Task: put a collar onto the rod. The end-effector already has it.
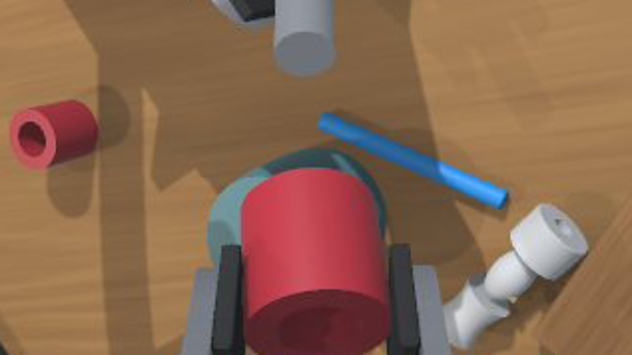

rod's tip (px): [305, 54]
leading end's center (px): [308, 209]
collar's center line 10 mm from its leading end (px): [313, 269]
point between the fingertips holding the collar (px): [316, 284]
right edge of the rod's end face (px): [335, 54]
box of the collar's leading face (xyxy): [240, 166, 374, 248]
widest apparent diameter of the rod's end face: 61 px
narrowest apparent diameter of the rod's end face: 45 px
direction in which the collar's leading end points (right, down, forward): [-0.10, -0.75, 0.66]
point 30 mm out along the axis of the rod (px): [307, 209]
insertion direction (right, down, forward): [-0.04, -0.75, 0.66]
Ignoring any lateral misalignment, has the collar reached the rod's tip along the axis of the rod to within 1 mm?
no
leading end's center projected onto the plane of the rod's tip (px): [305, 79]
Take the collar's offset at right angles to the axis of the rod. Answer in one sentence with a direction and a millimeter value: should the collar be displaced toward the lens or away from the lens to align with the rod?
It should be displaced 5 mm toward the lens.
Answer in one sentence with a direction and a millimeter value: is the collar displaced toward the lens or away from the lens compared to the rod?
It is displaced 5 mm away from the lens.
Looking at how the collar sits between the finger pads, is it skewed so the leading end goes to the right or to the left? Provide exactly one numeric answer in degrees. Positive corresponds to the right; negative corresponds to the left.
-4.3
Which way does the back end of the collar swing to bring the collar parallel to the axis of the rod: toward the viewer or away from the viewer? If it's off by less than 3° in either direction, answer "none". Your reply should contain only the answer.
none
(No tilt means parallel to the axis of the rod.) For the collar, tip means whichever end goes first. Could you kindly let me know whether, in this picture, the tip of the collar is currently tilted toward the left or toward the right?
The tip is tilted toward the left.
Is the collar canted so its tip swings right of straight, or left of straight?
Left
